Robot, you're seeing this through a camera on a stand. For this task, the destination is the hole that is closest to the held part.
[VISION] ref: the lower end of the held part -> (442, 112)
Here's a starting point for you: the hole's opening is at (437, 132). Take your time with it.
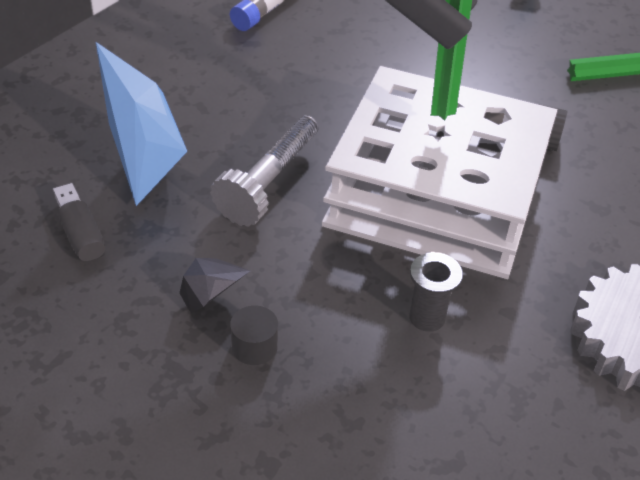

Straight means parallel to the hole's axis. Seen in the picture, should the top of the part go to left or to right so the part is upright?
right

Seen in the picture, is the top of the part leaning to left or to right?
left

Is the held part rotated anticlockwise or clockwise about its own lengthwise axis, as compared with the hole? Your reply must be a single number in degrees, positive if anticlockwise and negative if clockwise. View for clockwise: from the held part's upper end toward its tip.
+6

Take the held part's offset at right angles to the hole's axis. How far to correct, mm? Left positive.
1 mm

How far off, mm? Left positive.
-1 mm

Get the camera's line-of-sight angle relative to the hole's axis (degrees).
51

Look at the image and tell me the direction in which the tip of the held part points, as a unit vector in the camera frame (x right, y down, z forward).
[0.00, 0.68, 0.73]

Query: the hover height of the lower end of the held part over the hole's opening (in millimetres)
11

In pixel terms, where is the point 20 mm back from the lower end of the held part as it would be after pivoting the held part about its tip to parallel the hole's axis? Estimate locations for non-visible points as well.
(449, 71)

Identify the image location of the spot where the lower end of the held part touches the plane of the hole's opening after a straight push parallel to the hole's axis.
(438, 133)

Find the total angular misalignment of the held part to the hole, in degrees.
3
